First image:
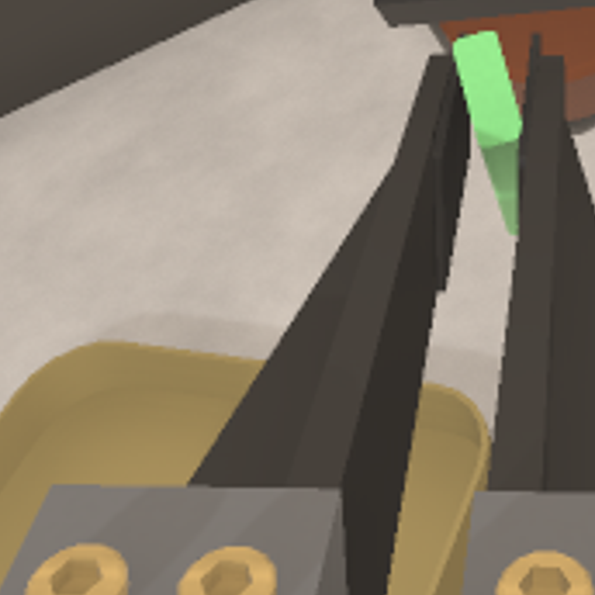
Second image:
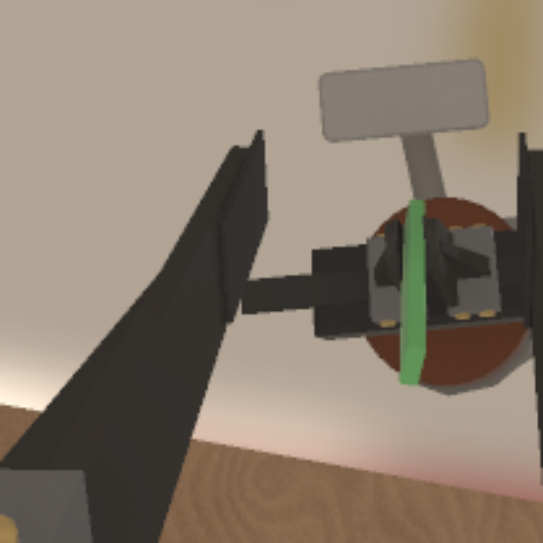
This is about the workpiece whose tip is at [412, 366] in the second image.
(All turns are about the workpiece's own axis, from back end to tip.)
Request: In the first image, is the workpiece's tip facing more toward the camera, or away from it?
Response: away
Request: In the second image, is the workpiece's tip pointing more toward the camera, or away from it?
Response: toward
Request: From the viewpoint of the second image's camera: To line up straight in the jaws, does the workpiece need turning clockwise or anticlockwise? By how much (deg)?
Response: anticlockwise, 17.7 degrees
